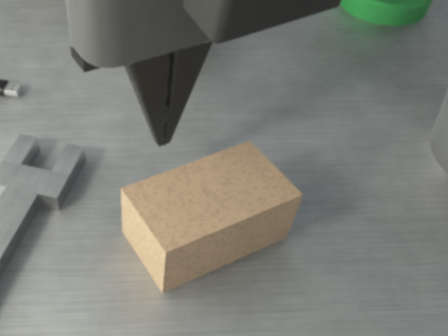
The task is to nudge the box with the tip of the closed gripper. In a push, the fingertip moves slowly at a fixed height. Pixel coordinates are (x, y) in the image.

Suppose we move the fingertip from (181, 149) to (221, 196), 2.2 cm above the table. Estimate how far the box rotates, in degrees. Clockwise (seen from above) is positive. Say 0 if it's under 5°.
10
